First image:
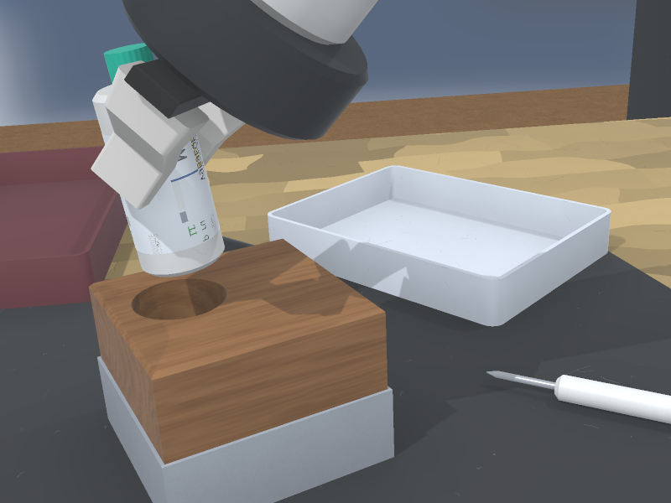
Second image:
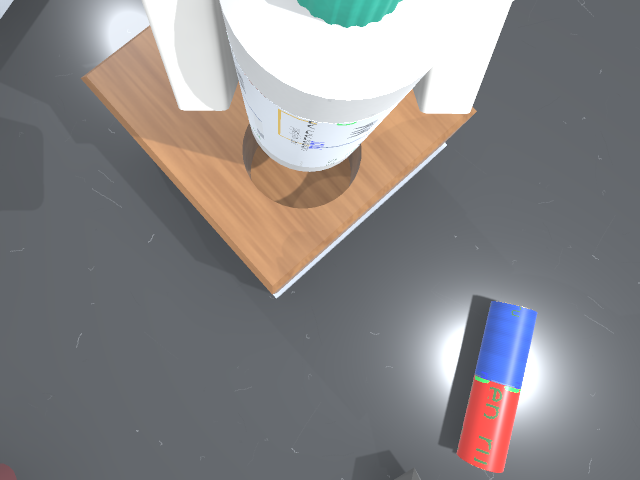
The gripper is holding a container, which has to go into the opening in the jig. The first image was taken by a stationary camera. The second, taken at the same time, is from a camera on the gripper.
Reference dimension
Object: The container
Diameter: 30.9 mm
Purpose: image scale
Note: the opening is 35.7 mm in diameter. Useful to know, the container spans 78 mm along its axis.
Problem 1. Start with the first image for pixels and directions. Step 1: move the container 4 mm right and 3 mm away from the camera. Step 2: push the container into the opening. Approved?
No. That move goes the wrong way. Tilt the container's upper end 7.4° right, pivoting on its leading end. Shift the container 4 mm left and 3 mm away from the camera. Then push it straight in.
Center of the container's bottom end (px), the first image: [184, 260]
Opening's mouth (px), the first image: [179, 298]
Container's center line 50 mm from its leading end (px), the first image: [148, 129]
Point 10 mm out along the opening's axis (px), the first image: [176, 274]
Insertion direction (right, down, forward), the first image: [0.05, 0.92, 0.38]
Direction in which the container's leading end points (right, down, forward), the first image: [0.18, 0.91, 0.39]
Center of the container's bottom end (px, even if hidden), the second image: [307, 114]
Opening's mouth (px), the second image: [302, 149]
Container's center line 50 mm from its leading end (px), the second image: [330, 25]
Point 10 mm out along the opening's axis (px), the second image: [303, 138]
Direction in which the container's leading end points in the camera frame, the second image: [-0.10, -0.02, 1.00]
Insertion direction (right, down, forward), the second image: [-0.06, 0.11, 0.99]
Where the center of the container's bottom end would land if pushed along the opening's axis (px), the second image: [306, 135]
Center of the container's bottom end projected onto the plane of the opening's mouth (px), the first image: [189, 300]
